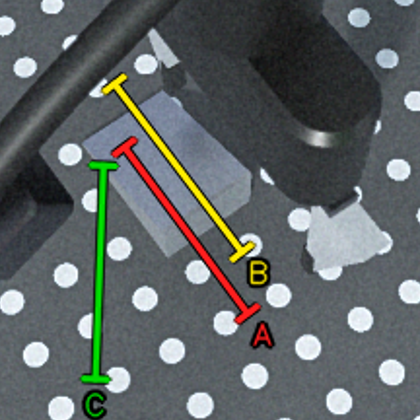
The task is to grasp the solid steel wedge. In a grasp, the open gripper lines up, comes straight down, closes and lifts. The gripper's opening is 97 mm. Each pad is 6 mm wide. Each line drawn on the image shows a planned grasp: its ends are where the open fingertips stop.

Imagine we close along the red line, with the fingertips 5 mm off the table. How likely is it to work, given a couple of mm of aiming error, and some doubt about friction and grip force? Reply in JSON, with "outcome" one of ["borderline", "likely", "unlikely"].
{"outcome": "unlikely"}
